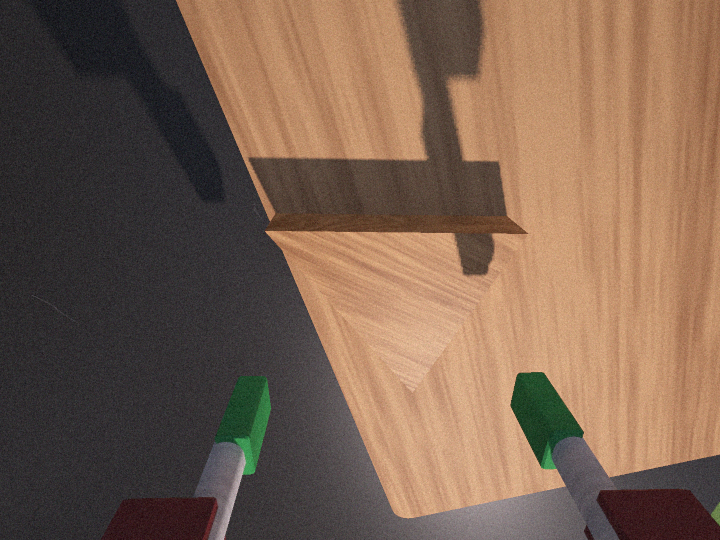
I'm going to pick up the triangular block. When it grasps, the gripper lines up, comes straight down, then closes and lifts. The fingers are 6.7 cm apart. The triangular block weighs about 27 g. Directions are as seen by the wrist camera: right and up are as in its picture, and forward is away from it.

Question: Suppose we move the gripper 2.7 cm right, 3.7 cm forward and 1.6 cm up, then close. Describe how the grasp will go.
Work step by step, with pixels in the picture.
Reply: Open fingertips: [366, 316] and [545, 314]
Their height above the table: 0.5 cm
Way in: a finger hits the triangular block at [366, 323].
Answer: A finger hits the triangular block on the way in.

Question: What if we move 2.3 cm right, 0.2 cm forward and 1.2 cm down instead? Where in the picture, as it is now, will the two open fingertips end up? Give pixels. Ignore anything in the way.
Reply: [353, 435] and [592, 431]

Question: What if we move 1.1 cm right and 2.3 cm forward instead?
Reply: [319, 370] and [519, 368]

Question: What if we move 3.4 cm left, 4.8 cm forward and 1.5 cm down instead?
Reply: [213, 391] and [381, 388]
